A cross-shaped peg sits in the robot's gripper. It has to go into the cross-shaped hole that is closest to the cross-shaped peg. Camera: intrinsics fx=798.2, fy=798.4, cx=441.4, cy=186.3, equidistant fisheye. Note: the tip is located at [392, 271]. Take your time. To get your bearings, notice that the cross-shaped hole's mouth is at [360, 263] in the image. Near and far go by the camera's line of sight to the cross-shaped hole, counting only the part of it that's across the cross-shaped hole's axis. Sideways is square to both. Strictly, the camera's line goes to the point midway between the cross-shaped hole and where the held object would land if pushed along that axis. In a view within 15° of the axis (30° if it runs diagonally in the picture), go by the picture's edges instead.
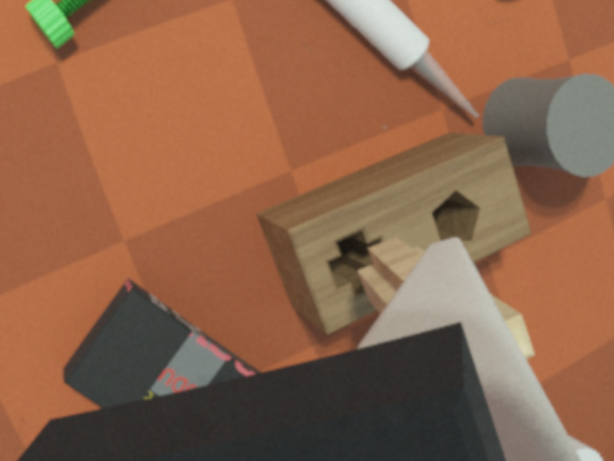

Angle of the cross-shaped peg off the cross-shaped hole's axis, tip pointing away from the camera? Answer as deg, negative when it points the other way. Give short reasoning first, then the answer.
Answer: If it were straight, the cross-shaped peg would be seen about 27° from end-on
It's seen about 16° from end-on
Its tail end leans 27 - 16 = 11° towards the camera, so its tip points away from the camera
=> 11
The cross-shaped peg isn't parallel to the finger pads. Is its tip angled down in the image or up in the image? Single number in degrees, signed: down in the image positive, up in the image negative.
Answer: 5
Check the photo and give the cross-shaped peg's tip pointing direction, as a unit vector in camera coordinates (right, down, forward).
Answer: [-0.26, -0.08, 0.96]
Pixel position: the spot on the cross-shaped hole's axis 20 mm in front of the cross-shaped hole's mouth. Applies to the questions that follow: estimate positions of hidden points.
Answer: [391, 279]
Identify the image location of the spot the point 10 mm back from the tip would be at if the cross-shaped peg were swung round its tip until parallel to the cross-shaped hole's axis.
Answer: [410, 280]
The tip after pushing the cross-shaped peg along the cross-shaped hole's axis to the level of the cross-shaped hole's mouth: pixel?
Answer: [354, 253]
